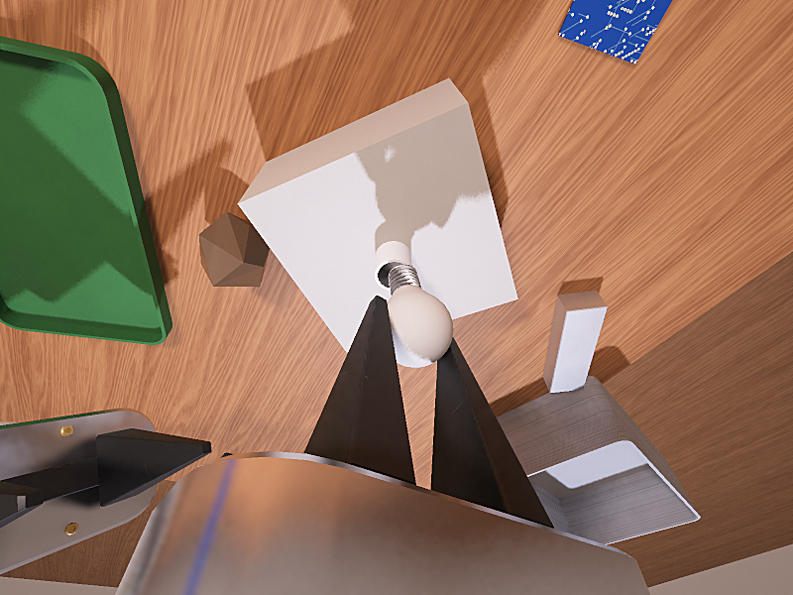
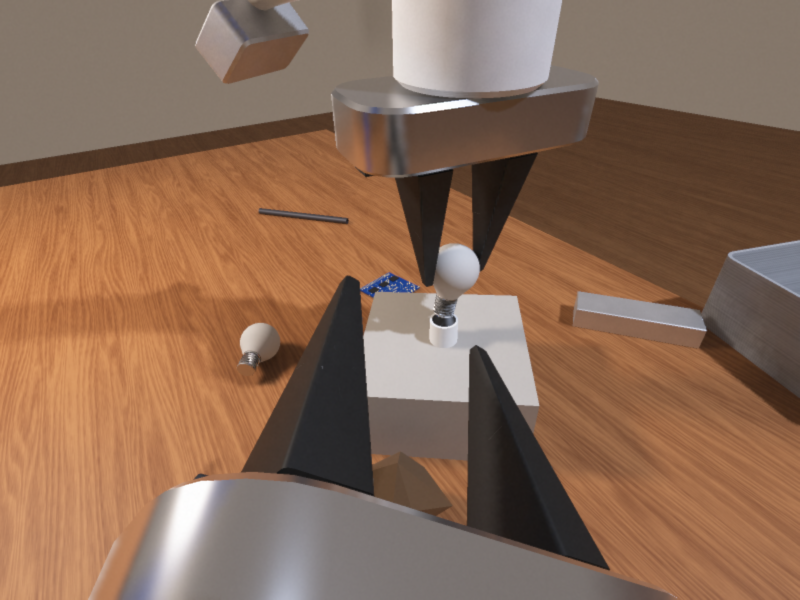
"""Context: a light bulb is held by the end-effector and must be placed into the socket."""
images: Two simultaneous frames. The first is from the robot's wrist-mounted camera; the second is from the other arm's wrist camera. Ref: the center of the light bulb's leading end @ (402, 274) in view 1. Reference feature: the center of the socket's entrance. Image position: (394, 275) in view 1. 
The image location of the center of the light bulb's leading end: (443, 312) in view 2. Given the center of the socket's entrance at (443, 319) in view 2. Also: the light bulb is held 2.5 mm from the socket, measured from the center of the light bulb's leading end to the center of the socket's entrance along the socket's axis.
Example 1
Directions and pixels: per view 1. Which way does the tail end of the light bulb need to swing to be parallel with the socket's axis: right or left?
left
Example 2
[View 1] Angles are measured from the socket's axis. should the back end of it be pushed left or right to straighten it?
left
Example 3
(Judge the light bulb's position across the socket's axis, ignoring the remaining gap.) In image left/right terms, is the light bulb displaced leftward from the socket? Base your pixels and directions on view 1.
No
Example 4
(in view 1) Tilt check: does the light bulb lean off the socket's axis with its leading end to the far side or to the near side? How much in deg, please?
near side, 8.3°
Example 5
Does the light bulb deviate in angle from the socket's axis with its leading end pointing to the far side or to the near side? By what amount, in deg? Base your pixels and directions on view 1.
near side, 8.3°
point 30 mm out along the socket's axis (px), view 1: (395, 318)
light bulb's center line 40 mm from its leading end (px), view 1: (418, 345)
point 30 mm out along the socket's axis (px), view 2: (445, 279)
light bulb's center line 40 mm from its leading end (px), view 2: (456, 257)
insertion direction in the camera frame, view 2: [0.03, 0.82, 0.57]
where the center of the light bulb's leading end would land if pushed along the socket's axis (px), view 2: (443, 315)
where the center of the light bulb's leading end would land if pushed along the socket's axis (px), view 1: (402, 271)
